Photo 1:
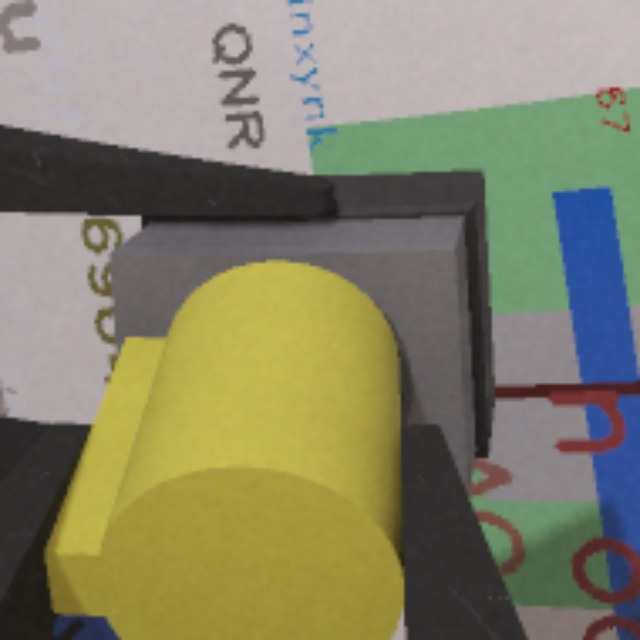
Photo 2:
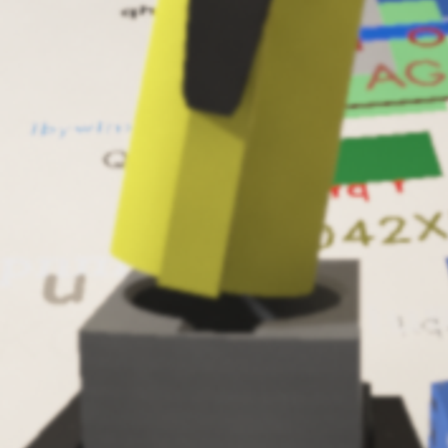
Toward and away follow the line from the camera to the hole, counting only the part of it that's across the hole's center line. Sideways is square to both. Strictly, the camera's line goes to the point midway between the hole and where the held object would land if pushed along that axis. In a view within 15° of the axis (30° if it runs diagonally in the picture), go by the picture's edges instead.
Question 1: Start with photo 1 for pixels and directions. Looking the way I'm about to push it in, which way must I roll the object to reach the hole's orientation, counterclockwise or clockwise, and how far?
Counterclockwise, 2°.
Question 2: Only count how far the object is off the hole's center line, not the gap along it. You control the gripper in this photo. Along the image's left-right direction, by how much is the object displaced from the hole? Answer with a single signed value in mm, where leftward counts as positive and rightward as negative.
+2 mm
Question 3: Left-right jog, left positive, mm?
-2 mm
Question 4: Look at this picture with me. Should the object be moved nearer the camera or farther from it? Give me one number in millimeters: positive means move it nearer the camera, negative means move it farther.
-3 mm
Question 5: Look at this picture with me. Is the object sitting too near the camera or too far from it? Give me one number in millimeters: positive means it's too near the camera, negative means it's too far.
+3 mm
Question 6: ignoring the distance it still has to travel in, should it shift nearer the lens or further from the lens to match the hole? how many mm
further from the lens, 3 mm
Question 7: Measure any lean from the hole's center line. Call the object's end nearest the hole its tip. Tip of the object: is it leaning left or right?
Left.
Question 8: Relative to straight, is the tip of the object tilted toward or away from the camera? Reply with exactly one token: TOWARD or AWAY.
TOWARD
